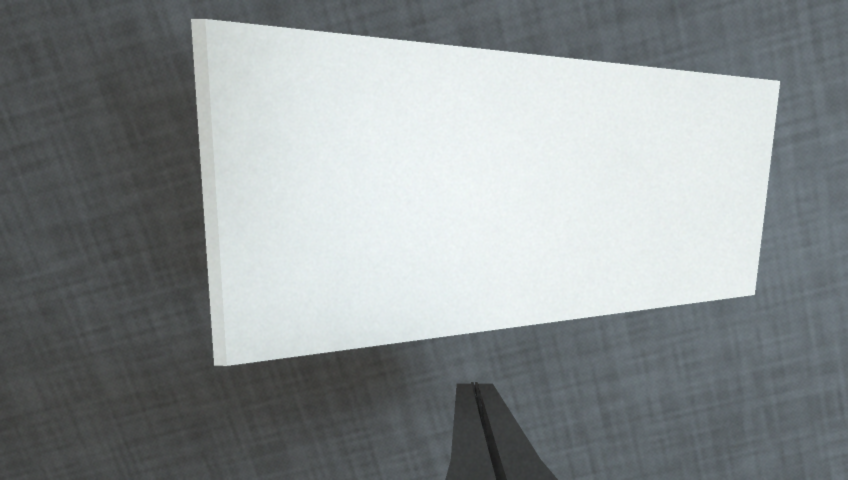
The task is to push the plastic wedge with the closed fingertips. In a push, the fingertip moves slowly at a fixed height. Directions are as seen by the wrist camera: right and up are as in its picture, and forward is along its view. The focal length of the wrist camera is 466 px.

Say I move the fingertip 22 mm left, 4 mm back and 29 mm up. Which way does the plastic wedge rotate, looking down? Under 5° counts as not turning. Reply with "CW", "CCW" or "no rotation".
CW
